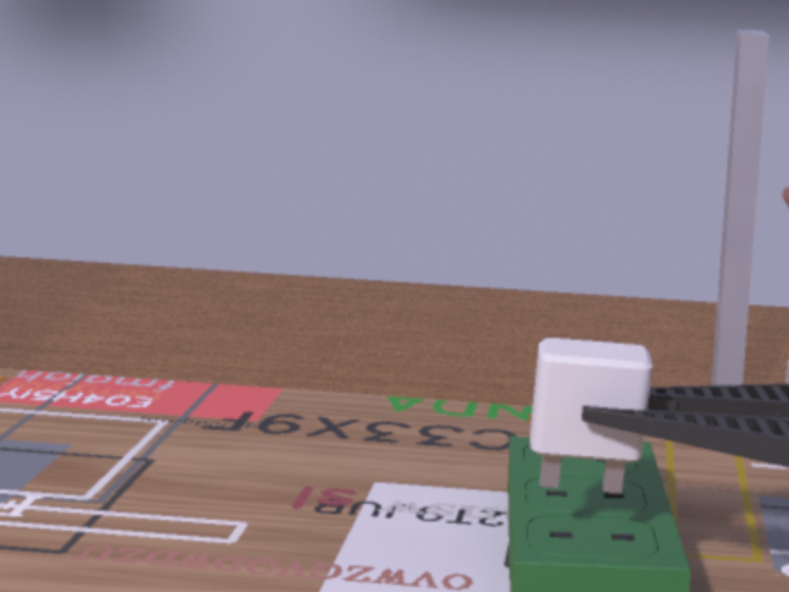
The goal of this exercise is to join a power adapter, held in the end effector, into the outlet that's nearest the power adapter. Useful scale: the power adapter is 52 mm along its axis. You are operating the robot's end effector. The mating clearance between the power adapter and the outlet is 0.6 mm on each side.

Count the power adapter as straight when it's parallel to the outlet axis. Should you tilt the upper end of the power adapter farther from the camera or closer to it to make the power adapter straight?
farther

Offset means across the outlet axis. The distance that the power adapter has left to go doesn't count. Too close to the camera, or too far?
Too close.

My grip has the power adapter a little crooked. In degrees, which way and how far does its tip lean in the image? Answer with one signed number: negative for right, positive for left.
3°

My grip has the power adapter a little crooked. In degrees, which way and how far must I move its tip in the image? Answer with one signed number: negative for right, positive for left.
-3°

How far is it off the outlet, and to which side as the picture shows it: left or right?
5.0 mm to the left
